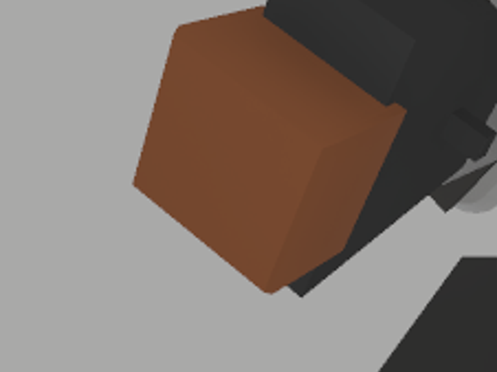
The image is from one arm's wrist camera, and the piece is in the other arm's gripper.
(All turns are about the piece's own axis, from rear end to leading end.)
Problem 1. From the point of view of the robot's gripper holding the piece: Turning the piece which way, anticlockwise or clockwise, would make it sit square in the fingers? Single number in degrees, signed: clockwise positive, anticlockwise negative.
-13.7
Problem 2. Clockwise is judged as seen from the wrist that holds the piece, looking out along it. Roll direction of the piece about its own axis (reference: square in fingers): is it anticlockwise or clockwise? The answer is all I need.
clockwise
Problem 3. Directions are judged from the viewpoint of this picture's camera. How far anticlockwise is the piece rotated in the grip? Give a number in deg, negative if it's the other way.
+13.7
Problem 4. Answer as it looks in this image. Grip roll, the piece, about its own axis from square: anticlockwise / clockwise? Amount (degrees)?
13.7° anticlockwise
